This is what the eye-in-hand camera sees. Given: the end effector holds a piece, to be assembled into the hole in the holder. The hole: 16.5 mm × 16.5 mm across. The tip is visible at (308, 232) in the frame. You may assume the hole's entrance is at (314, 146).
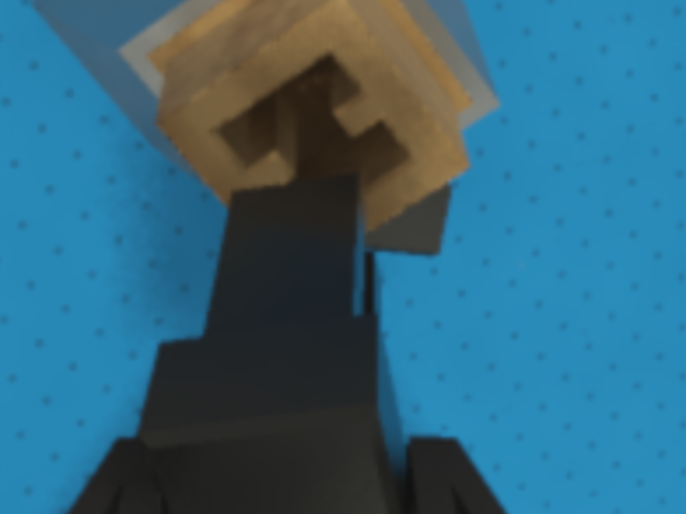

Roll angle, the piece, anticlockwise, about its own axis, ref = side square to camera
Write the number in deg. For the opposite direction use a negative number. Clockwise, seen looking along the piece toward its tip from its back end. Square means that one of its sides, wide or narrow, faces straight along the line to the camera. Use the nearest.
16

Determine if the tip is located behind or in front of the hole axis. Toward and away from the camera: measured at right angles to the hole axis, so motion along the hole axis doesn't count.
behind

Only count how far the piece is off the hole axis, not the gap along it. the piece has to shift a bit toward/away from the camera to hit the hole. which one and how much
toward, 7.0 mm

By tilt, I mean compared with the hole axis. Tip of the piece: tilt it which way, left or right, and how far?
4° to the left

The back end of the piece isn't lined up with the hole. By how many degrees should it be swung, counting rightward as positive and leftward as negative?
+4°

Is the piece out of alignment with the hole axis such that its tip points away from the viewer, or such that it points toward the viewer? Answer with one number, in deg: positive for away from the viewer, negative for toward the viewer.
-3

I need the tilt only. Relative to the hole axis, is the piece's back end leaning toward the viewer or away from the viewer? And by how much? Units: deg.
3 deg away

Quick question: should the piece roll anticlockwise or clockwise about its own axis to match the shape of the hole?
anticlockwise

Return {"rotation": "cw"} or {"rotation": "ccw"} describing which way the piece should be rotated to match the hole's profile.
{"rotation": "ccw"}

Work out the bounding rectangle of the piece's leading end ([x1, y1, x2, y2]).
[247, 178, 367, 283]

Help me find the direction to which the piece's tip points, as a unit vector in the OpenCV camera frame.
[0.06, -0.49, 0.87]

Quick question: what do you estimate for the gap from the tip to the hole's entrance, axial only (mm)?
8.2

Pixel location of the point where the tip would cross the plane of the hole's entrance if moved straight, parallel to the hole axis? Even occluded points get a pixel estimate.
(307, 200)
